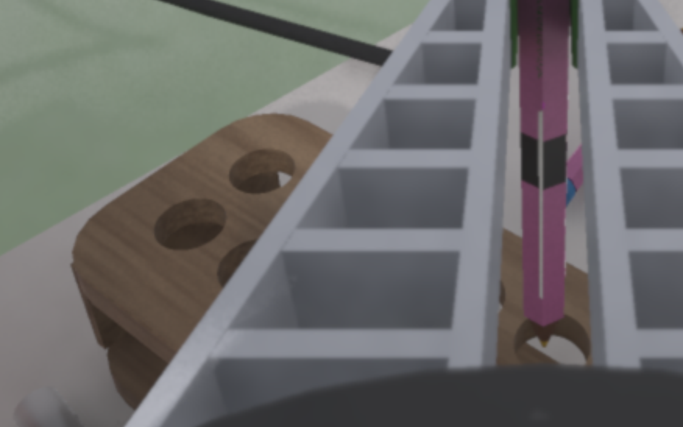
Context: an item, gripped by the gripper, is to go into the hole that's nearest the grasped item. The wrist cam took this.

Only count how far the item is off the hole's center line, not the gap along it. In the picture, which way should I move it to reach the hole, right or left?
right
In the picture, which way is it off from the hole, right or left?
left
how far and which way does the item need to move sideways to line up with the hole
1.5 mm right
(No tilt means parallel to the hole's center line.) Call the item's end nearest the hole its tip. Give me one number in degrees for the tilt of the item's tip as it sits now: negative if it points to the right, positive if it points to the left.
-3°
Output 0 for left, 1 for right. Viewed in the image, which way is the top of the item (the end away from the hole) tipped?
0
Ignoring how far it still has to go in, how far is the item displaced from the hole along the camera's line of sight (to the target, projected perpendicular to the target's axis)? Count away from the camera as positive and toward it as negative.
-1.8 mm
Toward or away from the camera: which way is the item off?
Toward the camera
